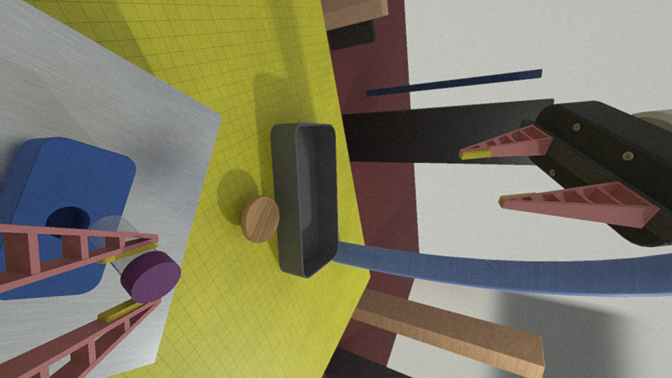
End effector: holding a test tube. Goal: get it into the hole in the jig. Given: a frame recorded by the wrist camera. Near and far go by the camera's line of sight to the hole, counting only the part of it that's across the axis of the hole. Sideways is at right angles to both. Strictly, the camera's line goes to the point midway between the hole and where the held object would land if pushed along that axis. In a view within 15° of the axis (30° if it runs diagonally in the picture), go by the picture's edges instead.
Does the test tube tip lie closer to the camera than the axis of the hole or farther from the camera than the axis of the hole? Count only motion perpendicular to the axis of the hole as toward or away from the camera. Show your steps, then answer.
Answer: Tip at (108, 228), hole at (69, 222)
Gap along the axis ≈ 24.7 mm
Pushed straight in, it lands at (85, 221)
Its miss has a component of 13.1 px farther from the camera
Scale that way ≈ 2.58 px/mm
Offset = 13.1 / 2.58 = 5.1 mm
Answer: farther
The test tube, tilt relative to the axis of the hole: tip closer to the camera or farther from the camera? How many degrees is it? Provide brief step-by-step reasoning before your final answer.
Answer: Tip at (108, 228)
30 mm back along its center line: (141, 264)
If it were straight, that would be at (144, 239)
The difference has a component of 13.4 px farther from the camera
At about 2.62 px/mm, that's 13.4 / 2.62 = 5.1 mm
Its rear end leans asin(5.1 / 30) = 10° that way, so its tip points closer to the camera
Answer: closer, 10°
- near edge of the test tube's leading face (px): (93, 224)
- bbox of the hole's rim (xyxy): [45, 206, 90, 239]
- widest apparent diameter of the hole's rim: 45 px
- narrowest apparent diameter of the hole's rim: 32 px
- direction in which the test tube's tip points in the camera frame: [-0.80, -0.41, 0.44]
